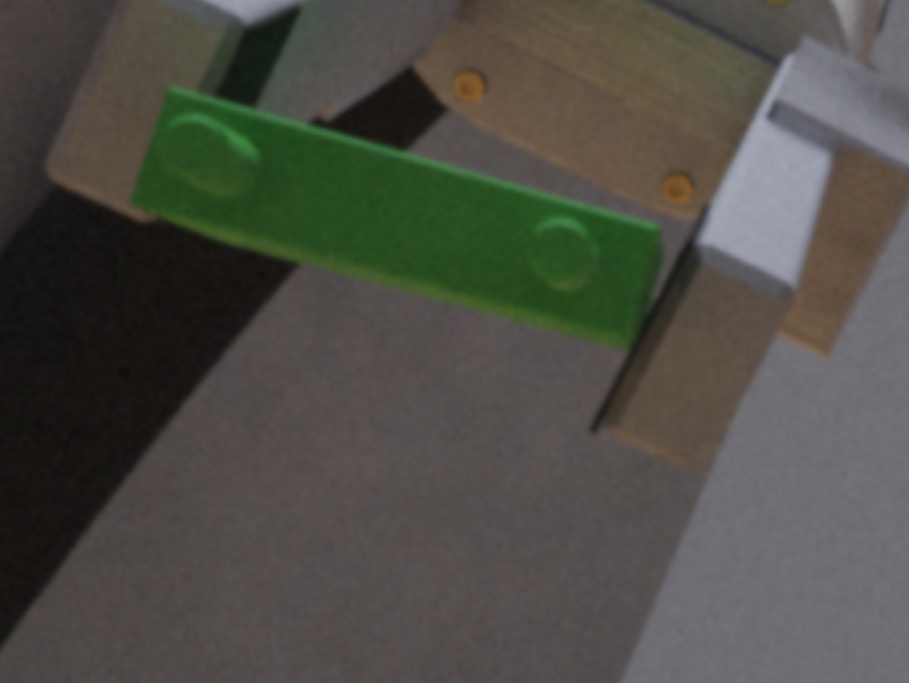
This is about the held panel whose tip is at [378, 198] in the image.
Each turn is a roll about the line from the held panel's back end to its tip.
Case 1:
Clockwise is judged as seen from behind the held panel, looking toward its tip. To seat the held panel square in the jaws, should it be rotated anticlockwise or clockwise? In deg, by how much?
anticlockwise, 10 degrees

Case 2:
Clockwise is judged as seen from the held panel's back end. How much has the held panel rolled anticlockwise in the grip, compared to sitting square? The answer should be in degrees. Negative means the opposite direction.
-10

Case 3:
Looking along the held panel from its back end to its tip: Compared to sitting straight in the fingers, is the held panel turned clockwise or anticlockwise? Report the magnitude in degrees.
clockwise, 10 degrees
